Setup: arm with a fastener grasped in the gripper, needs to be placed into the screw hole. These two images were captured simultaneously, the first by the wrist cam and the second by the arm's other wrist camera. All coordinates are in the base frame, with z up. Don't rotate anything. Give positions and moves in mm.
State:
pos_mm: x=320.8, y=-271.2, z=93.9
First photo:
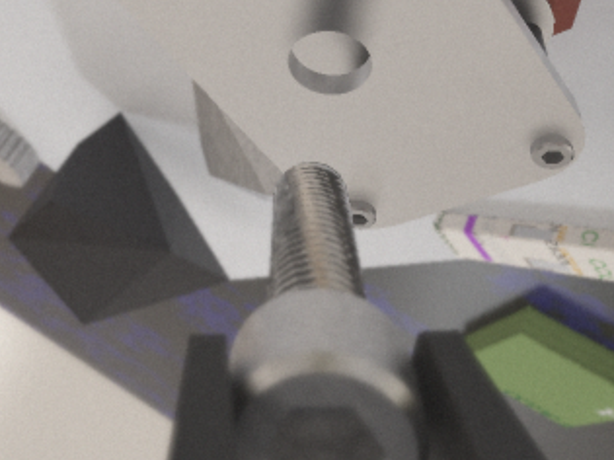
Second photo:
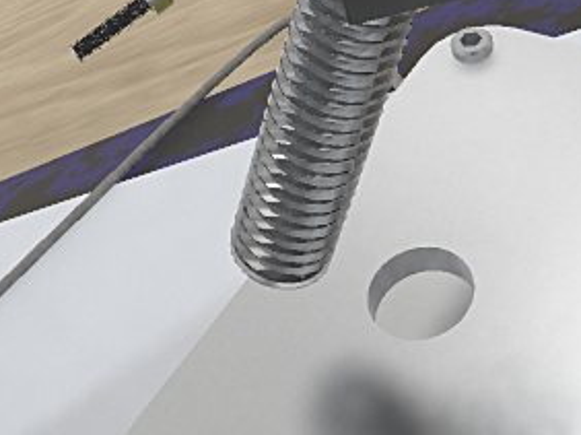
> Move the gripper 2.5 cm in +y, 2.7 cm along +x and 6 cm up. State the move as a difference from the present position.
x=27.0, y=25.0, z=60.0
